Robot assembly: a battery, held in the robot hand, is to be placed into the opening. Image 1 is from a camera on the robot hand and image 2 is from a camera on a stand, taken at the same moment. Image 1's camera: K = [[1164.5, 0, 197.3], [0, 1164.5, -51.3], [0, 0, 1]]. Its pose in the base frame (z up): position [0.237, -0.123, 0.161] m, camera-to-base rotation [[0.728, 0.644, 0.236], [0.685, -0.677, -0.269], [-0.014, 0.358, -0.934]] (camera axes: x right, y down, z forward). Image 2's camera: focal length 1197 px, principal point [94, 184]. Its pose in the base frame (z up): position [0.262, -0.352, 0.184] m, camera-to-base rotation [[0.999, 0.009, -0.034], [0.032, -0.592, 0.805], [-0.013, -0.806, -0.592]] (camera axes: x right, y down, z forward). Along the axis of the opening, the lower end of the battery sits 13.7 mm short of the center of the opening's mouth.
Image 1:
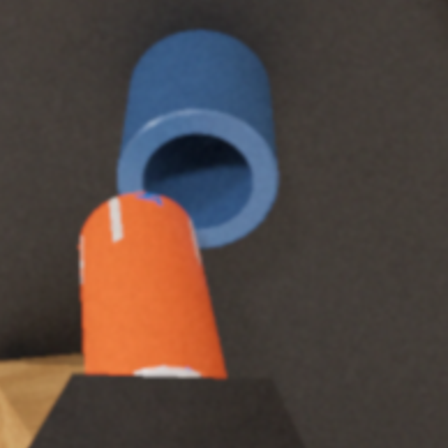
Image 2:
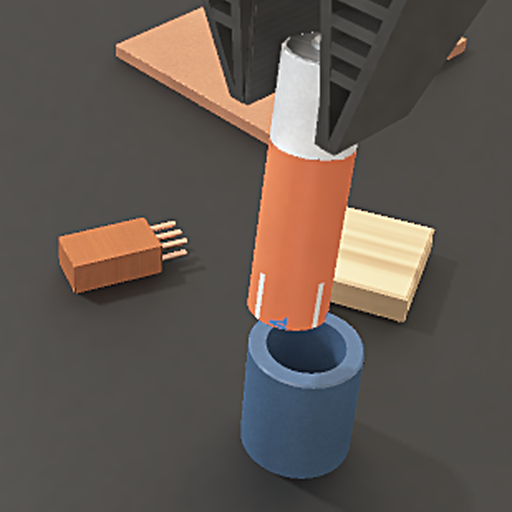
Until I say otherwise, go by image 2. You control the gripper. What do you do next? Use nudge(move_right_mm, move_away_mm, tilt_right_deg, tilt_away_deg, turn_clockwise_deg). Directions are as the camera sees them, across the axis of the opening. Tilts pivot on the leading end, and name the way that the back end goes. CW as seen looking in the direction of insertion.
nudge(4.2, 5.9, -2, -8, 0)
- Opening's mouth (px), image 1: [197, 182]
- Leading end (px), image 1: [137, 242]
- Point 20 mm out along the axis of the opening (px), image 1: [195, 273]
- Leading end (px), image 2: [287, 308]
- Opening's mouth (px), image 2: [306, 344]
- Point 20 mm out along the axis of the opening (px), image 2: [316, 263]
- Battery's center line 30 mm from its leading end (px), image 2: [310, 159]
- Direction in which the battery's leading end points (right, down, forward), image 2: [-0.05, 0.88, 0.48]
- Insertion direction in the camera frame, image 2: [0.01, 0.81, 0.59]
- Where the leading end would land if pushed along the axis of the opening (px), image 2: [281, 363]
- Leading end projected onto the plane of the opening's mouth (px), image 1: [144, 182]
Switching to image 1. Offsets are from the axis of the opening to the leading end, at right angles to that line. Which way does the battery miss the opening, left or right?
left
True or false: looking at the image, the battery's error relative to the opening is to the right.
False
